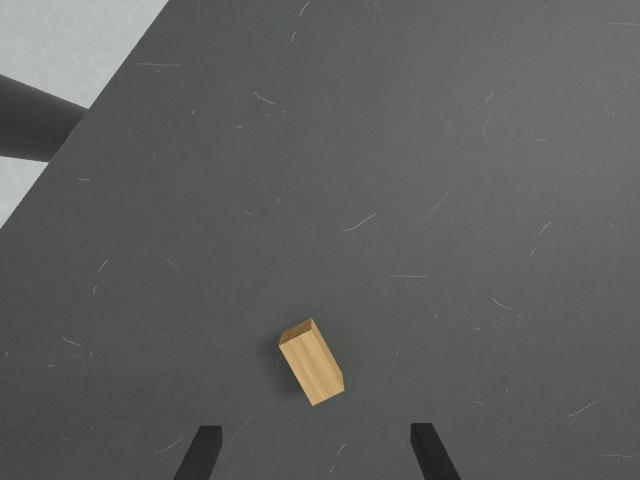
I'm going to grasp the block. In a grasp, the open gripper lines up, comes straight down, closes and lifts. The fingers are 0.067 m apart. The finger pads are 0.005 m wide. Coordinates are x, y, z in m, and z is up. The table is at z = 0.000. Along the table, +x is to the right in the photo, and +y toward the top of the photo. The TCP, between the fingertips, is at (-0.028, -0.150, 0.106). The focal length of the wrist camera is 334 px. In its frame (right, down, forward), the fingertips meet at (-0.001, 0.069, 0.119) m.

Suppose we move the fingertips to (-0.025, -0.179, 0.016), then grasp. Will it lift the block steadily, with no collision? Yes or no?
Yes
